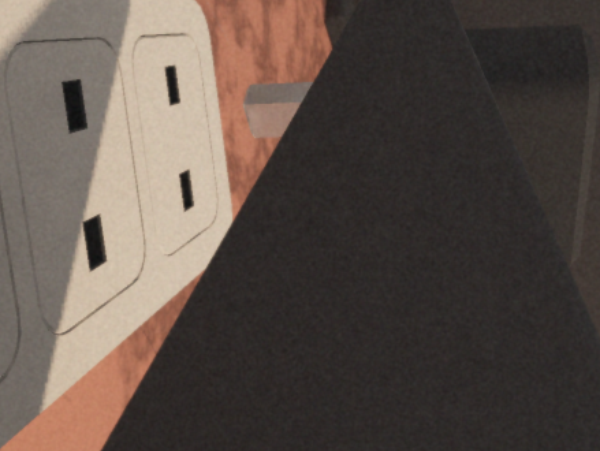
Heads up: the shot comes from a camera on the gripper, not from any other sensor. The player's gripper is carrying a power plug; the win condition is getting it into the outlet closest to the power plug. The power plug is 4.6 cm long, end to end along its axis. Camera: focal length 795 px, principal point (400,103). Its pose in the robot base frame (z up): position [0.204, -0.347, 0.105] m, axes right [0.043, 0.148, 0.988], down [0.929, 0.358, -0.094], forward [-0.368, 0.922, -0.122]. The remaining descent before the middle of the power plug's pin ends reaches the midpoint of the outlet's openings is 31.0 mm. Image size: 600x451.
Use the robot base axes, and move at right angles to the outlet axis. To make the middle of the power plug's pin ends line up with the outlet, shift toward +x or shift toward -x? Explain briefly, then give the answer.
Move toward the bottom of the picture ≈ -1.0 mm, along [0.95, 0.32, 0.00]
Move further from the camera ≈ 5.5 mm, along [-0.32, 0.95, 0.00]
x: -1.0 × 0.95 + 5.5 × -0.32 = -2.7 mm
Answer: -x
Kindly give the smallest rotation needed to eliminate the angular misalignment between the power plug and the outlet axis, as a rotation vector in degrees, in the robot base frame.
[3, -2, 0]
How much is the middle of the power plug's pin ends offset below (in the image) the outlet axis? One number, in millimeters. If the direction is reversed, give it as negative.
+1.0
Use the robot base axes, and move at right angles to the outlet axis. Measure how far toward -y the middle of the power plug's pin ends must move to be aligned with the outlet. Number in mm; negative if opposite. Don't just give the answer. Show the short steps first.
Move toward the bottom of the picture ≈ -1.0 mm, along [0.95, 0.32, 0.00]
Move further from the camera ≈ 5.5 mm, along [-0.32, 0.95, 0.00]
y: -1.0 × 0.32 + 5.5 × 0.95 = 4.9 mm
Answer: -4.9
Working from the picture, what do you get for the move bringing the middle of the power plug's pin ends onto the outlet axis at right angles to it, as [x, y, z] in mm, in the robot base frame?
[-2.7, 4.9, 0.0]
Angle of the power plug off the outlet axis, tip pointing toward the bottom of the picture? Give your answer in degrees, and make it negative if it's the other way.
-3
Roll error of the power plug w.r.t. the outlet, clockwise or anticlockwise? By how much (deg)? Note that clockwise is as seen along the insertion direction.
anticlockwise, 37°
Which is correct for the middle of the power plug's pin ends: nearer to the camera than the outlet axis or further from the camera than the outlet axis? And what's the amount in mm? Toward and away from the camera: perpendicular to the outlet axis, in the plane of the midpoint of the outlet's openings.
nearer, 5.5 mm
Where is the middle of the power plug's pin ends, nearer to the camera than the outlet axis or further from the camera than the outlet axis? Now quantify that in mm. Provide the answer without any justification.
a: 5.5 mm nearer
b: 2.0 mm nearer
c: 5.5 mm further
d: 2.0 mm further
a
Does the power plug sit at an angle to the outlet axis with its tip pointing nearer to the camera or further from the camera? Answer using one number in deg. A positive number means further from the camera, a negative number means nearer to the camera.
-3
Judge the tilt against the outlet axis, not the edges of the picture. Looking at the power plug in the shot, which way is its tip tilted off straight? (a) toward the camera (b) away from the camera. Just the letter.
a
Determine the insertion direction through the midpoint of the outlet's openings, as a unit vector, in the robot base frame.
[0.00, 0.00, -1.00]
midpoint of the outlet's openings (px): (85,174)
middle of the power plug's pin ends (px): (264,165)
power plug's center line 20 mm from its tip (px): (400,161)
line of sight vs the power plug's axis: 76°
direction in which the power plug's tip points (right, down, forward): [-1.00, 0.04, 0.08]
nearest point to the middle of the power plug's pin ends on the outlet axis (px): (274,157)
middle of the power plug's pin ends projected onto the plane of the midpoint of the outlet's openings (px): (66,183)
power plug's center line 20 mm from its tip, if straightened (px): (399,153)
